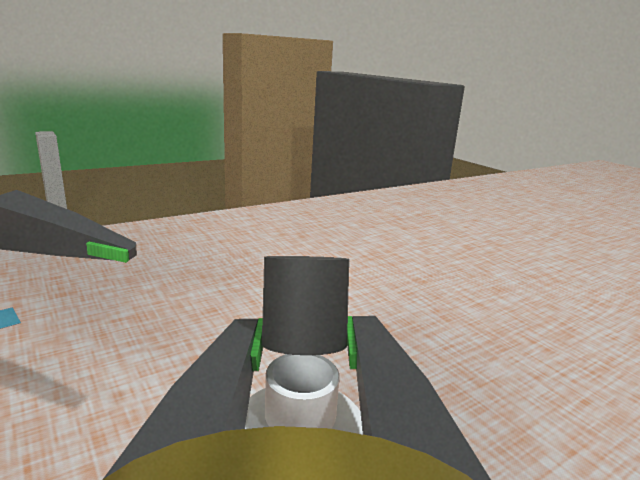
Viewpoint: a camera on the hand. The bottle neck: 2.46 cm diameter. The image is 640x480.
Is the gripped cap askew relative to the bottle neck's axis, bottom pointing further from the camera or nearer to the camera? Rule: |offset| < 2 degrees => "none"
nearer
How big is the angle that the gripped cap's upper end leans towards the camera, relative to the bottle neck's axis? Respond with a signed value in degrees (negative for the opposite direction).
-22
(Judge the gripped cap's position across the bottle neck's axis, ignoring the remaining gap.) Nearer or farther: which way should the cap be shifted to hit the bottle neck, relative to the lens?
Nearer
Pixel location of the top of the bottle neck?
[302, 372]
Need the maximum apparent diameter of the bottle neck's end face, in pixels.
71
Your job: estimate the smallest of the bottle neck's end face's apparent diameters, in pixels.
45
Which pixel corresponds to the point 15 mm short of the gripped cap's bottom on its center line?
[305, 300]
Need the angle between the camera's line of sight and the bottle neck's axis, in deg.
52
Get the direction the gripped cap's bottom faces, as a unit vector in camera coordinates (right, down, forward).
[-0.03, 1.00, 0.00]
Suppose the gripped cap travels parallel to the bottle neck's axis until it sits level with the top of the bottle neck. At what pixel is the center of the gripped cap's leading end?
[303, 363]
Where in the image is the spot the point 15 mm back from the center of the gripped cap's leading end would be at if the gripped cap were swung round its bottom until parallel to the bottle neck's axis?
[306, 306]
